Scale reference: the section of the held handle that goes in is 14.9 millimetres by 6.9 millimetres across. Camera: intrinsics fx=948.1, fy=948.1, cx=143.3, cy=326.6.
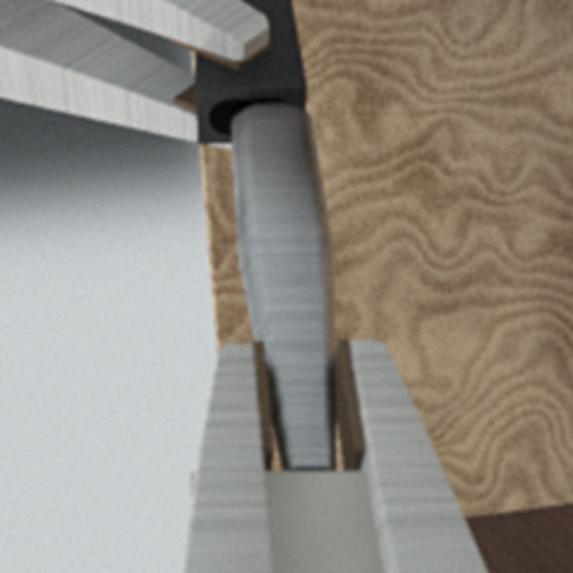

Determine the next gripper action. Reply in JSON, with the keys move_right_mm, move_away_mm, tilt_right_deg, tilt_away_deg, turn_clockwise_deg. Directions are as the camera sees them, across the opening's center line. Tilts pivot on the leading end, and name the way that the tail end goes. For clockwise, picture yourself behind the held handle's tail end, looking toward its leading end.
{"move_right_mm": -3.7, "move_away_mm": 1.2, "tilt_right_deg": 1, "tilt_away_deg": 0, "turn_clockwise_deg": -1}
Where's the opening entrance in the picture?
(251, 116)
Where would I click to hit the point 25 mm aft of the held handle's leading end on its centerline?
(280, 198)
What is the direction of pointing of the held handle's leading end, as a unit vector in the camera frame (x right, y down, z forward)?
[0.03, -0.72, 0.69]
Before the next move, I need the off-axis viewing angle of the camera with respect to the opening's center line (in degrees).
34.5
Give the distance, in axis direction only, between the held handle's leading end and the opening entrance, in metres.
0.0015
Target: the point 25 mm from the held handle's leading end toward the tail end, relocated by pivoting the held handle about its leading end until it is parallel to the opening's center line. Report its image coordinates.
(281, 199)
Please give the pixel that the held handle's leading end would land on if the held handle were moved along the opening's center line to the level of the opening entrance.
(270, 108)
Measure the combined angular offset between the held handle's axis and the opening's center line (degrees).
0.8
